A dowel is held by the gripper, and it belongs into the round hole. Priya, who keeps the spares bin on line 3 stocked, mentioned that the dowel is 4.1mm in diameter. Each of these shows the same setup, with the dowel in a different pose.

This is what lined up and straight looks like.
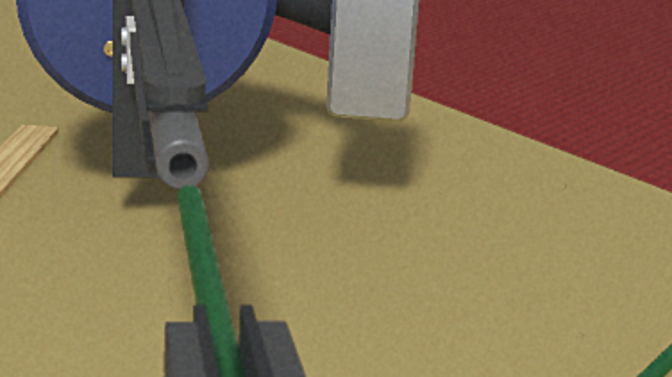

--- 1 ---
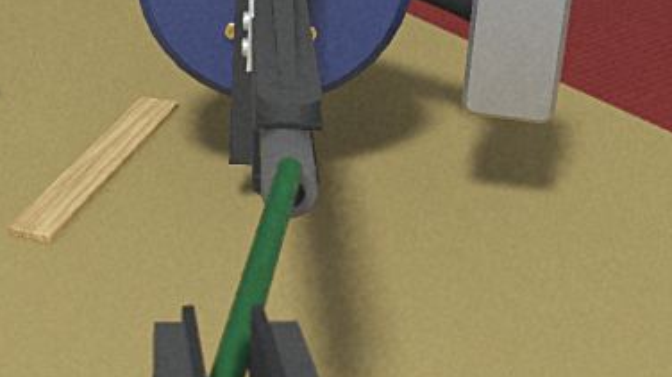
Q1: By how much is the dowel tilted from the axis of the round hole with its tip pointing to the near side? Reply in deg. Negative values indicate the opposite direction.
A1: +3
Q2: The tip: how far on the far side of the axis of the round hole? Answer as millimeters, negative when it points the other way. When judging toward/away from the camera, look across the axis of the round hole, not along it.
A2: -5.3
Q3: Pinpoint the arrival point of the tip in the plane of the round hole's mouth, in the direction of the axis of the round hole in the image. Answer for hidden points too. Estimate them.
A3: (289, 163)

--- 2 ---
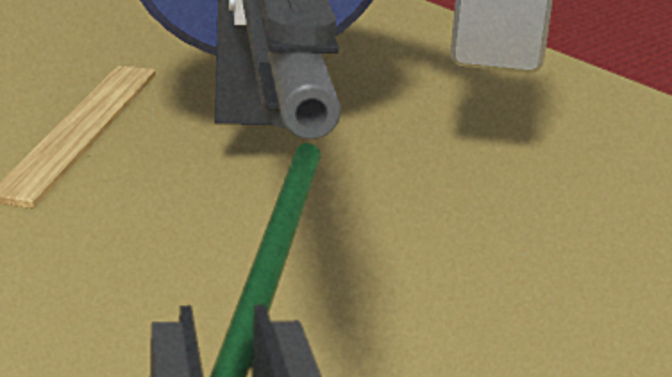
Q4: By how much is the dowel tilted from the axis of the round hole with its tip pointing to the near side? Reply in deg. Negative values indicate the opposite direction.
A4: +3
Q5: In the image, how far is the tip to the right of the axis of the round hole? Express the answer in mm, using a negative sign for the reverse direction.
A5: -2.1
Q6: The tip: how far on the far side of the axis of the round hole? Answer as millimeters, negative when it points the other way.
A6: +6.2
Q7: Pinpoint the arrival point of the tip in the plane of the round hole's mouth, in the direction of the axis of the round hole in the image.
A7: (307, 151)

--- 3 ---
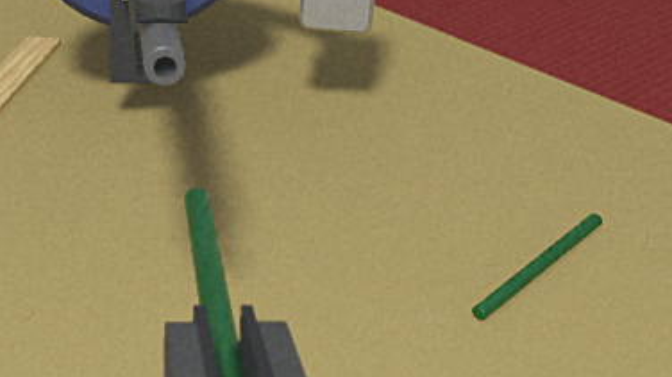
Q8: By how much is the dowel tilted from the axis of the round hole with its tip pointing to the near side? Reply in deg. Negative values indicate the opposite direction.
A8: -6
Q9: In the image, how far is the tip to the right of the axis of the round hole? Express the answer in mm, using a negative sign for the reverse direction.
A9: +1.5
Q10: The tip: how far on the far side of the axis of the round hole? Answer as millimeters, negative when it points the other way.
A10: +1.1
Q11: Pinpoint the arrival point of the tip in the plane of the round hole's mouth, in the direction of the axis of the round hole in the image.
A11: (172, 70)

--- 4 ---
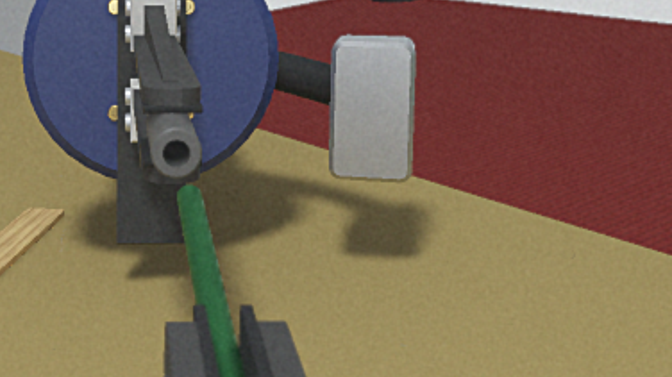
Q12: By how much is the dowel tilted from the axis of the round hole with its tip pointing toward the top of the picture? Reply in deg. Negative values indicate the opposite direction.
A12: +9
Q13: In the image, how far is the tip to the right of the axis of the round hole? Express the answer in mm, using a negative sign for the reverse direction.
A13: +1.1
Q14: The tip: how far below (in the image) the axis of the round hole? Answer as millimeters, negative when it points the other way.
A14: +3.4
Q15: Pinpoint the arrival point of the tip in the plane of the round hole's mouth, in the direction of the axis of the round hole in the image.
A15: (182, 172)

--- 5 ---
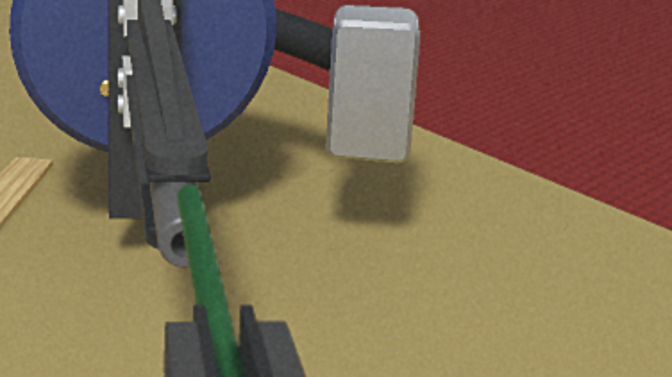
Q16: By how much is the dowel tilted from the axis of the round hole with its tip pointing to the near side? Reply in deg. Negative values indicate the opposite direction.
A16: 0
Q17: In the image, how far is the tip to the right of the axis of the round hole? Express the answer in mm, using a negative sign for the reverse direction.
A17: +2.3
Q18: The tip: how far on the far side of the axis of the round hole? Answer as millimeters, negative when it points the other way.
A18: -10.7
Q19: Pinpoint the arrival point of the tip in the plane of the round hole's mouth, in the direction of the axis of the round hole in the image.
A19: (186, 184)

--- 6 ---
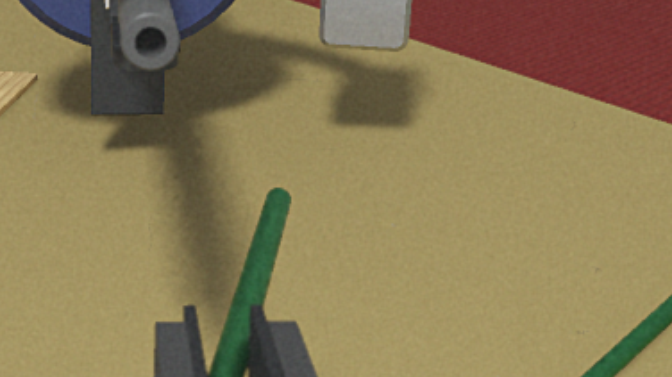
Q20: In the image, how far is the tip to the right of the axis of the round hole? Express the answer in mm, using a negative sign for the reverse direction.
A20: +11.4
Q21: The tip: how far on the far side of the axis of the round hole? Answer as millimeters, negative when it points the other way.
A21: +31.3
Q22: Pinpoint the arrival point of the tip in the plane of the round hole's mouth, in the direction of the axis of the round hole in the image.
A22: (278, 197)

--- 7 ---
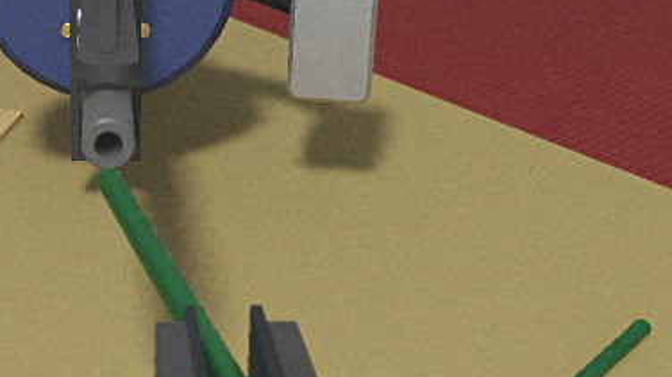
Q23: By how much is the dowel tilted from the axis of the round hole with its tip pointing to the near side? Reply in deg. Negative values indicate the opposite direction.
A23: +5
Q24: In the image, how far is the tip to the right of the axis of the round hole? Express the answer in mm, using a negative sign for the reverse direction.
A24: -0.2
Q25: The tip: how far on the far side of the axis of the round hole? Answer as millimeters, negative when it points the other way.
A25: +1.2
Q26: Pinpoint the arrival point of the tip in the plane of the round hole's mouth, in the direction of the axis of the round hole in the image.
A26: (107, 151)
